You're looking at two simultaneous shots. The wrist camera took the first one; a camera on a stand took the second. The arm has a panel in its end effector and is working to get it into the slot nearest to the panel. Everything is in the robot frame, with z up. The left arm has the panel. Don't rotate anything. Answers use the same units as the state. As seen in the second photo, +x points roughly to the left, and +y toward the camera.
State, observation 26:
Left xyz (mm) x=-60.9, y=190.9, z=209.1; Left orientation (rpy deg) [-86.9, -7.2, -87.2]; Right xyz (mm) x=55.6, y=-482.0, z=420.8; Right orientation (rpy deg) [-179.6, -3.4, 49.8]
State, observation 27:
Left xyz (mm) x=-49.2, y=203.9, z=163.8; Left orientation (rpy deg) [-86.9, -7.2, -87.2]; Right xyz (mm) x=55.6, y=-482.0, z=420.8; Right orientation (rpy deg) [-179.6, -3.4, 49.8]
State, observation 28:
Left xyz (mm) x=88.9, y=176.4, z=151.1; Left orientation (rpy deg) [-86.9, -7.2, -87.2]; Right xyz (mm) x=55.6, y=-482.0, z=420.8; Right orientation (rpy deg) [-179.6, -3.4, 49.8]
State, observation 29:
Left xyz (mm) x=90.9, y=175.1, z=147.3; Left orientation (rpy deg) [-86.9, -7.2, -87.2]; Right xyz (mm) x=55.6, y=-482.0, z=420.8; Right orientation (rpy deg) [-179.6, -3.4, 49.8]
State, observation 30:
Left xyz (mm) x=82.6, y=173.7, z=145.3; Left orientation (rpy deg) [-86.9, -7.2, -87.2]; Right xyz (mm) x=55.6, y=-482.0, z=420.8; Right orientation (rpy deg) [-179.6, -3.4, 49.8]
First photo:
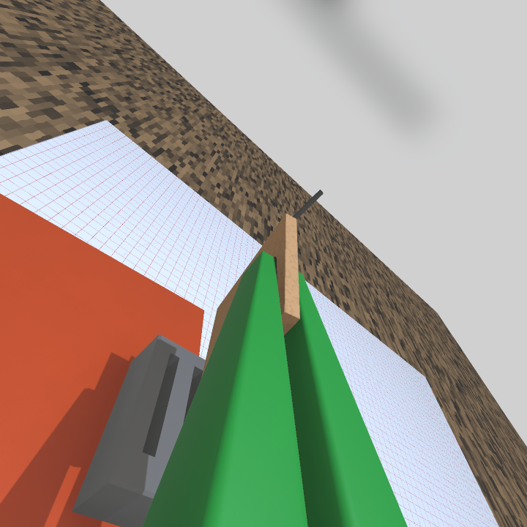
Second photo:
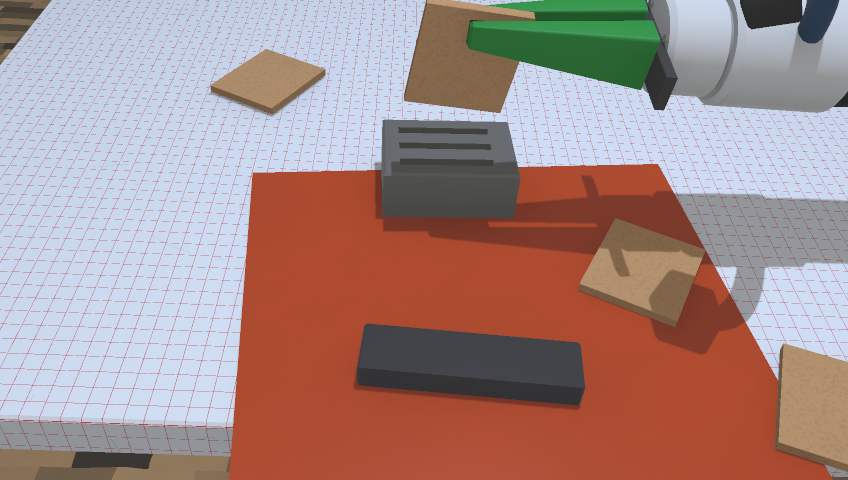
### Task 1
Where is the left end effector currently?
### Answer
x=82.6, y=173.7, z=145.3

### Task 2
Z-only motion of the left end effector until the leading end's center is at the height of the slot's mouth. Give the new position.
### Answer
x=82.6, y=173.7, z=102.7
